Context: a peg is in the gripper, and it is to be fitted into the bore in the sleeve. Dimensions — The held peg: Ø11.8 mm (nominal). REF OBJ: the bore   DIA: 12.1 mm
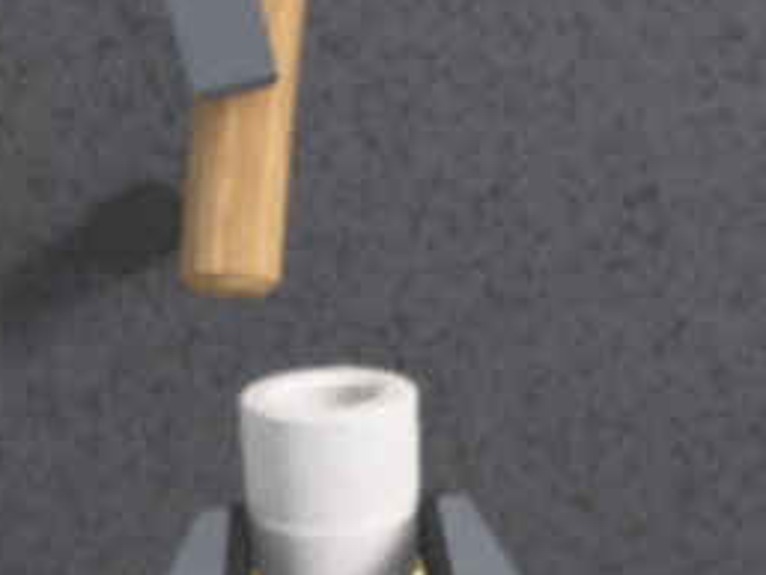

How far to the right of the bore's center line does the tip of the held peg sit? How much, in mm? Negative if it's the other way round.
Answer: -11

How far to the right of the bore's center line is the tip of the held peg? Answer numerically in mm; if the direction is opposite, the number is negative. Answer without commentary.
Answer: -11

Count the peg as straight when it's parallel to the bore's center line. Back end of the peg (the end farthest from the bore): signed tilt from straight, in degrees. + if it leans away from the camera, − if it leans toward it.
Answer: 19°

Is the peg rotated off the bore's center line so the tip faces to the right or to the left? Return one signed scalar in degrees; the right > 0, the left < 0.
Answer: -8

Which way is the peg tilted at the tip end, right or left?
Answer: Left

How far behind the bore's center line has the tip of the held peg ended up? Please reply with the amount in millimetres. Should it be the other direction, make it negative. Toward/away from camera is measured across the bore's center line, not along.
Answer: +4

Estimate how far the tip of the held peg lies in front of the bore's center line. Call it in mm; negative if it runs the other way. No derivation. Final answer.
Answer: -4

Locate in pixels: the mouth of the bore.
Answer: (327, 390)

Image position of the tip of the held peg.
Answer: (228, 293)

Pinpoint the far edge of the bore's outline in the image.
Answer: (324, 377)

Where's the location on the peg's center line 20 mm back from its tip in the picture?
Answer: (241, 130)

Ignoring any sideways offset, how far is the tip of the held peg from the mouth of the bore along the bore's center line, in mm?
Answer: 12 mm

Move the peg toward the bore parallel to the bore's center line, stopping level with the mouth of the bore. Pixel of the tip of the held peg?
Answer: (235, 387)

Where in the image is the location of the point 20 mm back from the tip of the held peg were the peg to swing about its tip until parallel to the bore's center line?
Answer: (217, 124)

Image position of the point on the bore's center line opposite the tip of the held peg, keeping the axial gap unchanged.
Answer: (322, 293)
